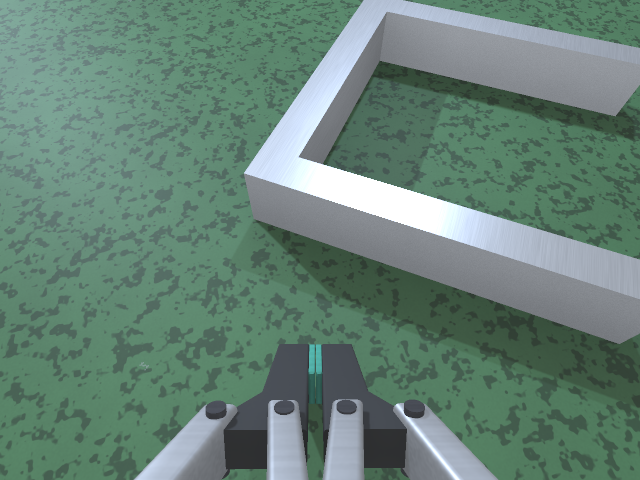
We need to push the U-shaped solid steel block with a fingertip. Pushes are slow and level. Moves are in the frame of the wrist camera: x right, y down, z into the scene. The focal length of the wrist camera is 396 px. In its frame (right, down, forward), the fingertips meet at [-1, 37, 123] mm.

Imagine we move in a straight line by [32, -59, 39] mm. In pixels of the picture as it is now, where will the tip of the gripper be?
[394, 187]

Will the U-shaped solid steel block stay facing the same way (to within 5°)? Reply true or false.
true
